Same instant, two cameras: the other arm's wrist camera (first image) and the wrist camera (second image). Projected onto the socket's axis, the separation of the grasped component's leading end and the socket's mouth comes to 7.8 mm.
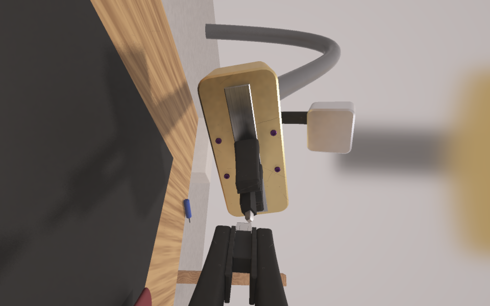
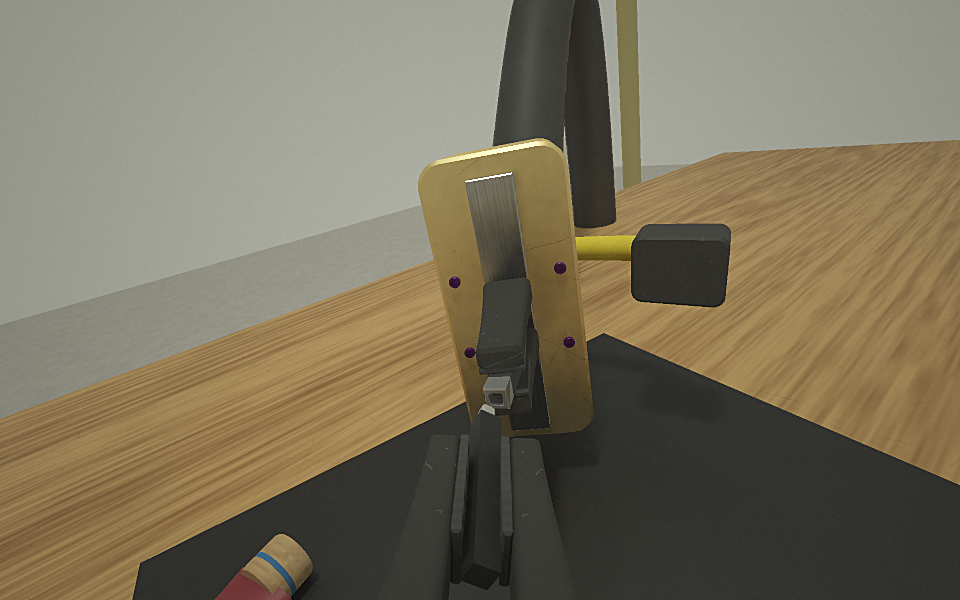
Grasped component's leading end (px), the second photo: [486, 408]
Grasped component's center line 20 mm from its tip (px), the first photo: [248, 196]
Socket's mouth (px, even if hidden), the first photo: [243, 228]
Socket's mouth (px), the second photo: [496, 399]
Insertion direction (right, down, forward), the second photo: [0.26, -0.38, 0.89]
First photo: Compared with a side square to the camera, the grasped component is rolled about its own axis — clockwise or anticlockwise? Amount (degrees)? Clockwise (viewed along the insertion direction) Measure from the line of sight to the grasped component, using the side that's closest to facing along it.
Hard to tell from this view: probably between 62 deg clockwise and 26 deg clockwise. I'd look again from closer, or from another side.
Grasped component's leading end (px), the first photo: [249, 221]
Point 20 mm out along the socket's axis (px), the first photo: [245, 208]
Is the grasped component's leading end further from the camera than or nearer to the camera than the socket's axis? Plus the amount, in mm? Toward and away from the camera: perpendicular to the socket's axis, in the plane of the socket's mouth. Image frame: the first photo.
0 mm
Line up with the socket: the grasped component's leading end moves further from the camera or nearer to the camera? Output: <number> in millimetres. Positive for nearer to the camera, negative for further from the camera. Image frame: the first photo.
0
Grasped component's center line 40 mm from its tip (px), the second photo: [481, 542]
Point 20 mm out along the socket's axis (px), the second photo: [477, 446]
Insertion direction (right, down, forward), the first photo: [-0.03, 0.24, -0.97]
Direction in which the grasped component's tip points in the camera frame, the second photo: [0.04, -0.39, 0.92]
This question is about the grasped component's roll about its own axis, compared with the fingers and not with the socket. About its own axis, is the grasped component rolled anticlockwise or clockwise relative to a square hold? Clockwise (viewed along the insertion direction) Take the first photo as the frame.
Clockwise
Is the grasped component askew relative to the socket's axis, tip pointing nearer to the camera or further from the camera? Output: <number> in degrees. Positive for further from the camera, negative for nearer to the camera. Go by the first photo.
13
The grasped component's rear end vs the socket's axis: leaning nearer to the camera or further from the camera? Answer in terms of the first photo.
Nearer
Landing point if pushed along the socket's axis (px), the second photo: [493, 391]
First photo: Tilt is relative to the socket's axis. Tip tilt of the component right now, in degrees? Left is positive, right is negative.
-2°
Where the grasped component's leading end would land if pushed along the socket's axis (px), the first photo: [249, 229]
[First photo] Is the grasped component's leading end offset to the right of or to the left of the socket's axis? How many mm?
Right, 3 mm
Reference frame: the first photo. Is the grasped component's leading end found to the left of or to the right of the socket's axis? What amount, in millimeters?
Right, 3 mm
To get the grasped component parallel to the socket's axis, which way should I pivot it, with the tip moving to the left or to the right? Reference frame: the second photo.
Right
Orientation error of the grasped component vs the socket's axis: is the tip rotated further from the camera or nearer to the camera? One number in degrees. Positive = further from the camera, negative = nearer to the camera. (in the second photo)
4
